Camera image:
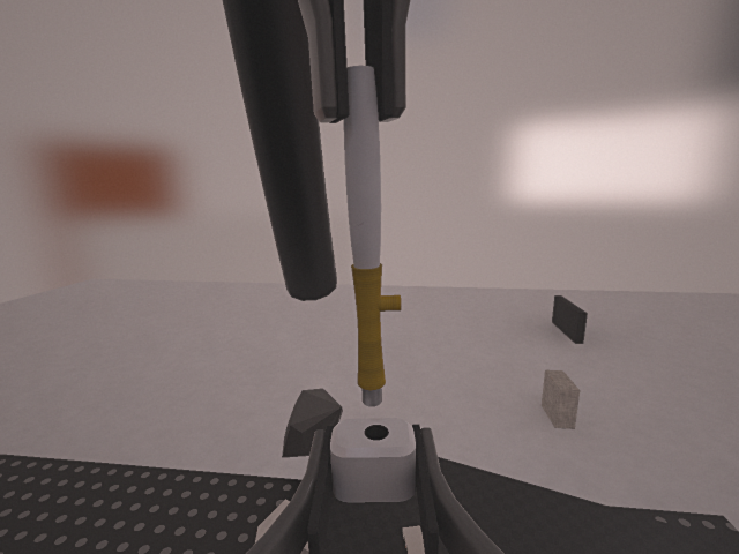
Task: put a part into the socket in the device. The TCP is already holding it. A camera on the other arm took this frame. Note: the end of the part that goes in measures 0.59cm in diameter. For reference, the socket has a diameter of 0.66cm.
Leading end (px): (372, 400)
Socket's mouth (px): (376, 432)
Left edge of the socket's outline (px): (365, 432)
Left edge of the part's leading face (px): (362, 401)
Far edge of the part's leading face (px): (372, 394)
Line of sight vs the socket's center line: 54°
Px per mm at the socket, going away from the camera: 2.2
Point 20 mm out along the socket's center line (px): (374, 368)
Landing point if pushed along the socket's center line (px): (372, 424)
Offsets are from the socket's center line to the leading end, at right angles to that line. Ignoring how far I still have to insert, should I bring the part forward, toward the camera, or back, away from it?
I should bring it forward.
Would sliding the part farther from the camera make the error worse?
Yes
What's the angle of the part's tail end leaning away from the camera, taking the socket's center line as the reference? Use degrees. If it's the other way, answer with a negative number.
-4
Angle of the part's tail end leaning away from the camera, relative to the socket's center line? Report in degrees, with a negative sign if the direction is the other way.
-4
